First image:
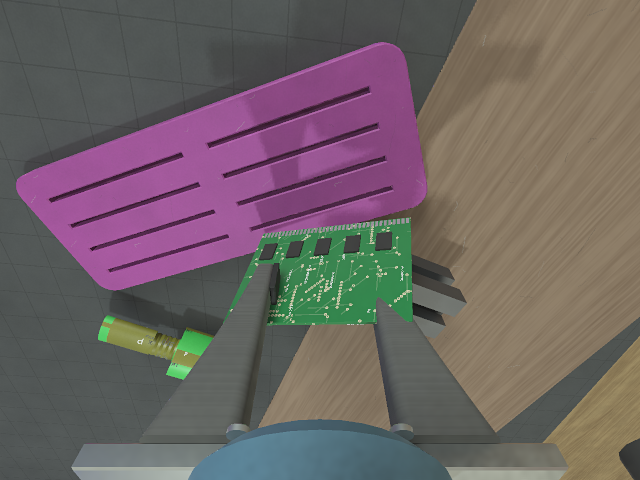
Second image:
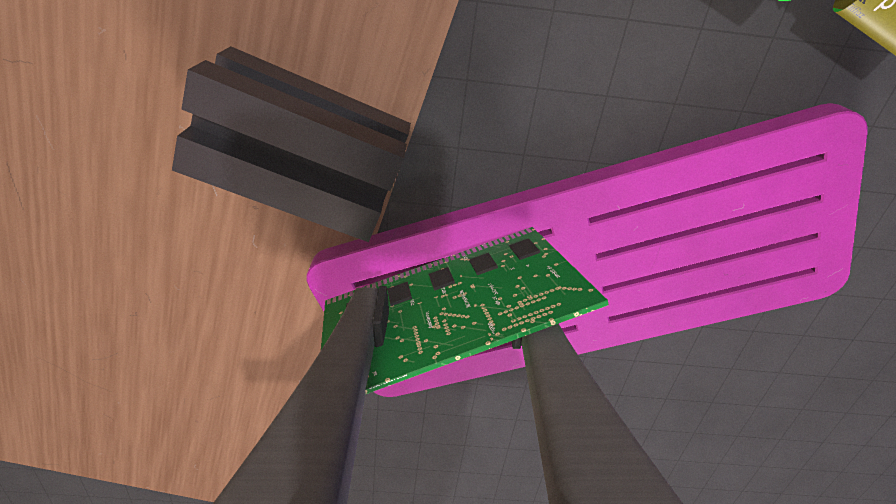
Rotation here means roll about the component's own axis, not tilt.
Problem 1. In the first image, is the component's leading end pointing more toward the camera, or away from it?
away
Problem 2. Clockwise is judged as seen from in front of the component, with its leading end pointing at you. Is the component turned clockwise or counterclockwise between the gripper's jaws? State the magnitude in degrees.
clockwise, 17°
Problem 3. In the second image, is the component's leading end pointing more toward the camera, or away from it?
away
